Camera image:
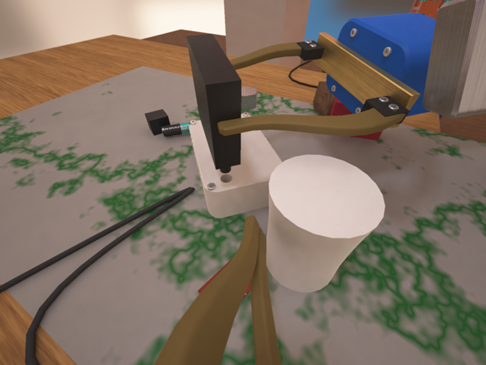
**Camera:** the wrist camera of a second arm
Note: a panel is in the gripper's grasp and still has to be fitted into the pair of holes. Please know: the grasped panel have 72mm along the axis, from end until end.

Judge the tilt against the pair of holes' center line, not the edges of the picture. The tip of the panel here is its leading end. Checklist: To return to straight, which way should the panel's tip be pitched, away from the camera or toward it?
The tip should be pitched 6° toward the camera.
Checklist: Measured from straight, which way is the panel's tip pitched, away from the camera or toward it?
The tip is pitched 6° away from the camera.
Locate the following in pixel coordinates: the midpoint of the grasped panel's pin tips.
[219, 151]
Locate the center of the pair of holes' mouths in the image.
[220, 162]
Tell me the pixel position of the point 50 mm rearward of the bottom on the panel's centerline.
[213, 92]
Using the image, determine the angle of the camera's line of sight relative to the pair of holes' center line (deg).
50°
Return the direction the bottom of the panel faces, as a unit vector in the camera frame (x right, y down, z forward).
[-0.02, 0.63, 0.78]
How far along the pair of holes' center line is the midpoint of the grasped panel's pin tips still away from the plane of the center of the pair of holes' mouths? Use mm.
11.6 mm
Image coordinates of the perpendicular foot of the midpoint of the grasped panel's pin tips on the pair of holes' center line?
[219, 151]
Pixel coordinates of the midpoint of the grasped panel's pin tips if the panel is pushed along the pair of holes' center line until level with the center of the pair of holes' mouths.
[220, 162]
